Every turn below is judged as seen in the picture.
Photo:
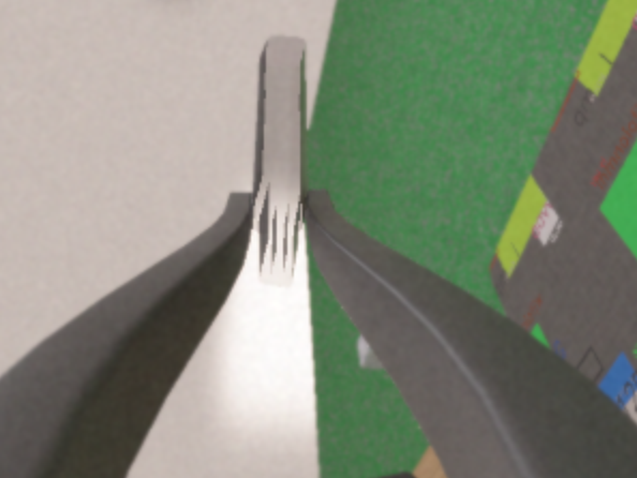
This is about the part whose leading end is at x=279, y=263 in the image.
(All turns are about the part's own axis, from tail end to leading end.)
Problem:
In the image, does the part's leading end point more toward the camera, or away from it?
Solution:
away
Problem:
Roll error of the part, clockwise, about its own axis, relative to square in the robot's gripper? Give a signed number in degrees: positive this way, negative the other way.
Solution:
11
